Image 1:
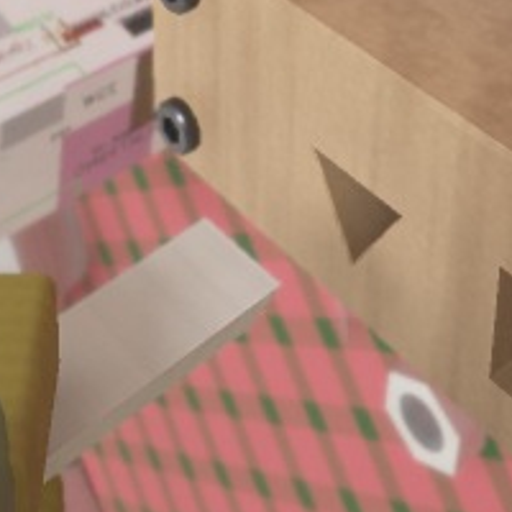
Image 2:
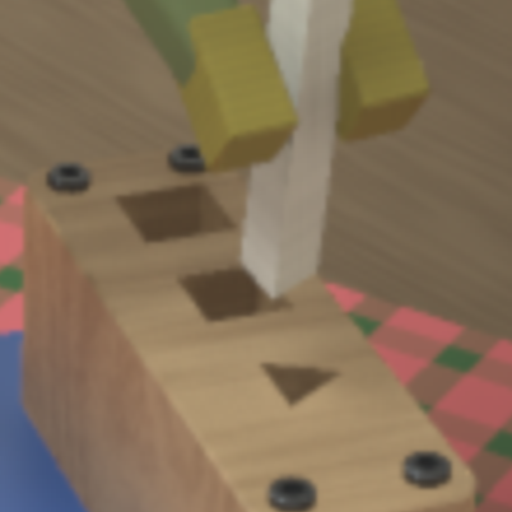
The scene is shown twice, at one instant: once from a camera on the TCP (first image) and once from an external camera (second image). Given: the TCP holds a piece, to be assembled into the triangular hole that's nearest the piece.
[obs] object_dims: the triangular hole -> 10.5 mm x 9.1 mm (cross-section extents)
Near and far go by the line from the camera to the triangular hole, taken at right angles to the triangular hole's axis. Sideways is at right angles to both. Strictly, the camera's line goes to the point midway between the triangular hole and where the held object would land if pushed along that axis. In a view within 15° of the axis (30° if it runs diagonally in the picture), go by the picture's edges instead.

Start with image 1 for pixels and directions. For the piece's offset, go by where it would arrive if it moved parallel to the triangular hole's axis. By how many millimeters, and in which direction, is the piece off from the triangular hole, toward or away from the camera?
3.1 mm toward the camera

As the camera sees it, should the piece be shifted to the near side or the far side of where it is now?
the far side

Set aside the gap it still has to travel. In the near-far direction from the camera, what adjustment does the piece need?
Move it farther from the camera.

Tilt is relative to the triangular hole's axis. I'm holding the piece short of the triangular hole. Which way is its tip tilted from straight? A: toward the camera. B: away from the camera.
A

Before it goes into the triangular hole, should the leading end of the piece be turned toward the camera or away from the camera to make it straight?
away

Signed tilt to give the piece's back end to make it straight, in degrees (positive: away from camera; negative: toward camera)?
-3°

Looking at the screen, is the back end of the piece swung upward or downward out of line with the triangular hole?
downward

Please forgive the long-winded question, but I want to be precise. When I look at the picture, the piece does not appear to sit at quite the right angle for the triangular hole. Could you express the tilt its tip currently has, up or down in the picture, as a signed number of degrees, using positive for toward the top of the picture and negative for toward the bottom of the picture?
+2°

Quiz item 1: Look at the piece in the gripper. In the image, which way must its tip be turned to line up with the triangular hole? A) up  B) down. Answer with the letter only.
B
